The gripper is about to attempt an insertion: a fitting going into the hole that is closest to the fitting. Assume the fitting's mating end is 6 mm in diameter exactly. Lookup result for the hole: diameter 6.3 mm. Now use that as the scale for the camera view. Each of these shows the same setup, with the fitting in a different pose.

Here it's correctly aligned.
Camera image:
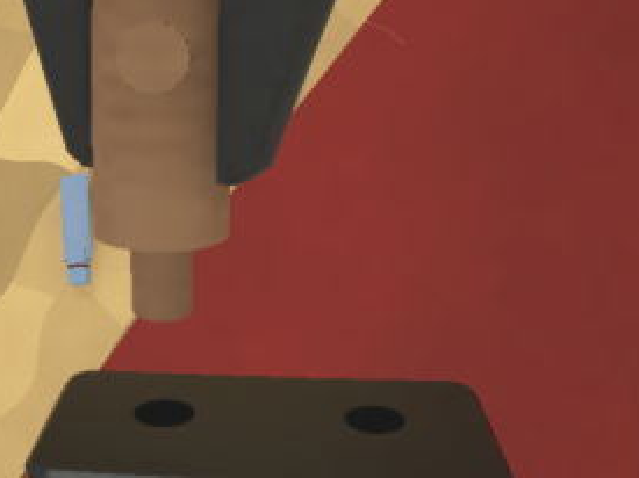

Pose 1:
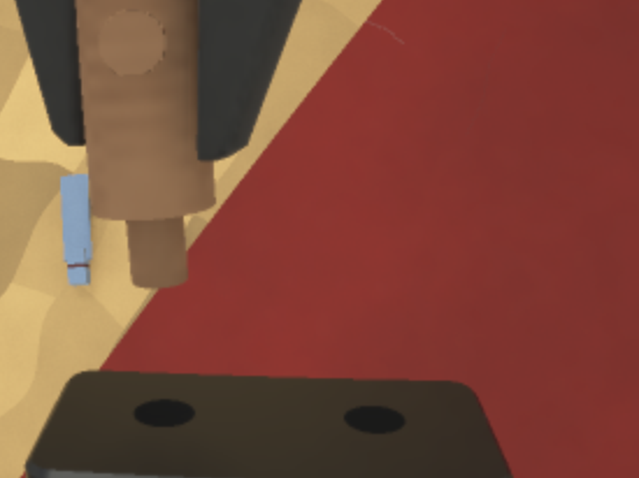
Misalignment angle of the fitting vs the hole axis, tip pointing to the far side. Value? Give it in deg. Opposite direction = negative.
-3

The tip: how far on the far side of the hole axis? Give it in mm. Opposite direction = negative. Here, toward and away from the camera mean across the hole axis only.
7.5

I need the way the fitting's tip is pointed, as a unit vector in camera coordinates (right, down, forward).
[0.04, 0.96, 0.27]

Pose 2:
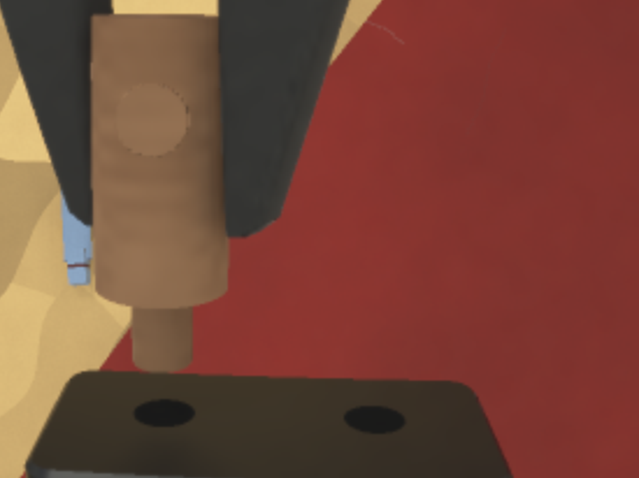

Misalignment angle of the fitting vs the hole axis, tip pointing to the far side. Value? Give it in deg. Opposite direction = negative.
0

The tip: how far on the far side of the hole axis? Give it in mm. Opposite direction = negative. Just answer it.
-0.1

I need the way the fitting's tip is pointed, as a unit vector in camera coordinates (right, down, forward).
[-0.04, 0.95, 0.31]

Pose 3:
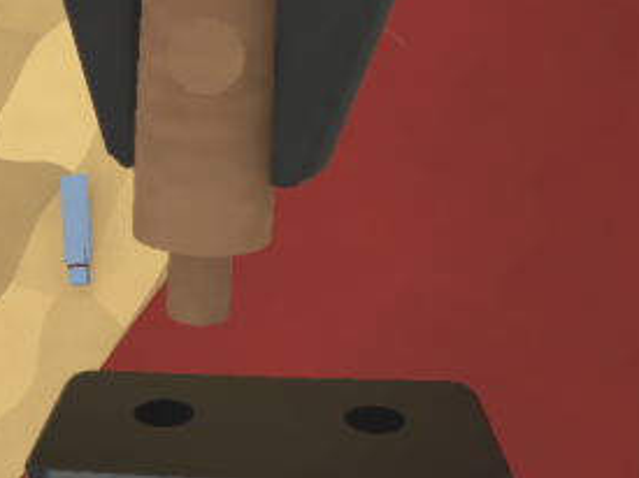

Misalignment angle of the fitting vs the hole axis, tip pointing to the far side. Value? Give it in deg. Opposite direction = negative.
1

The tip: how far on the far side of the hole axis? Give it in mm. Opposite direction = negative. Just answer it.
-2.1

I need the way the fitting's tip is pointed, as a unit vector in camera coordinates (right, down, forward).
[-0.08, 0.94, 0.32]

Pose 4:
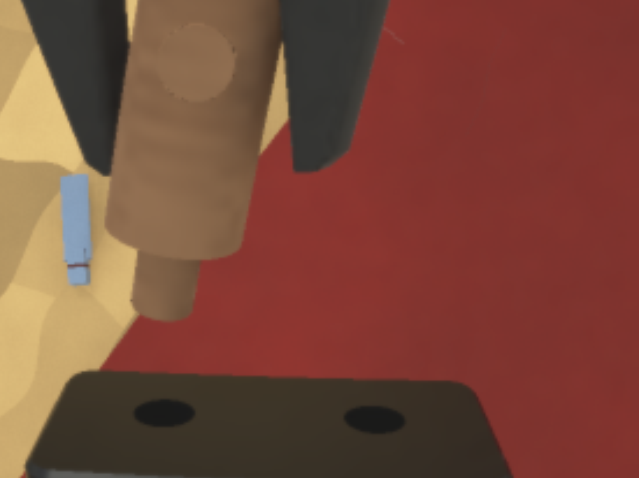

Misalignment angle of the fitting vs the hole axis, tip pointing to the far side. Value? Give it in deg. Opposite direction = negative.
6

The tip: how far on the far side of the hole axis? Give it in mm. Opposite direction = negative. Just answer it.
-1.4

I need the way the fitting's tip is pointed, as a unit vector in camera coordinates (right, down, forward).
[-0.20, 0.90, 0.38]

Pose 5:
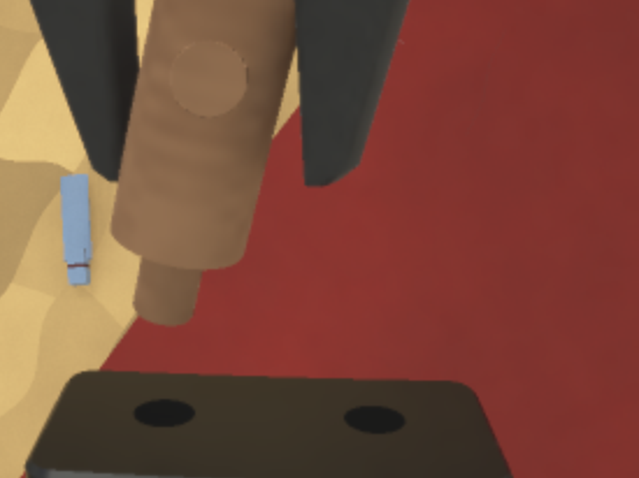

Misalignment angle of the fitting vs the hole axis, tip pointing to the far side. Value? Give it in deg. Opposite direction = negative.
8

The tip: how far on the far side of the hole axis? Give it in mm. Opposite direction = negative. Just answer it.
0.0

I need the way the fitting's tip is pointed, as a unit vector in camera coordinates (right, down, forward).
[-0.24, 0.88, 0.41]

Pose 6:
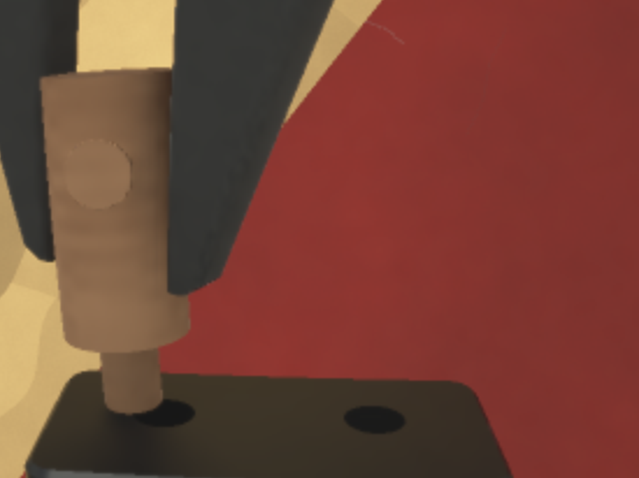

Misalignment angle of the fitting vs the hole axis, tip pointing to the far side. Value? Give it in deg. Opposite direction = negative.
-3

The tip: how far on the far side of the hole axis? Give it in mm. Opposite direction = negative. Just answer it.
1.9

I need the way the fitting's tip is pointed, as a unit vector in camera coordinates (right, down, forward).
[0.03, 0.96, 0.28]

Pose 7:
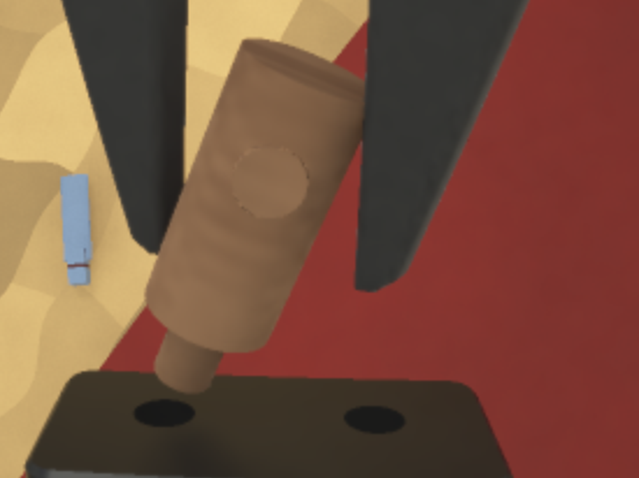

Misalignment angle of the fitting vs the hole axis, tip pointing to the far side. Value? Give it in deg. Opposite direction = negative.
11

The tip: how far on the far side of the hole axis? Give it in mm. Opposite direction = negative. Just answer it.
0.3

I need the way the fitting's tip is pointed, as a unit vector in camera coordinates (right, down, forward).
[-0.38, 0.83, 0.41]
